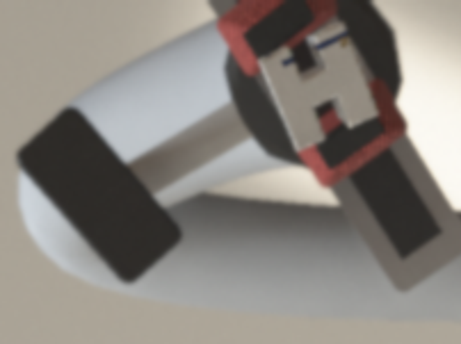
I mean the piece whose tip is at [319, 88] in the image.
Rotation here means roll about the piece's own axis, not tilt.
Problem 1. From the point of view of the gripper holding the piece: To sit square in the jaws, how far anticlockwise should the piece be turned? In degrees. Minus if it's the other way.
-11
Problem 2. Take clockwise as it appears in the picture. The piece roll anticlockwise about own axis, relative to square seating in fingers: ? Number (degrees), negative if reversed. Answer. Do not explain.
-11
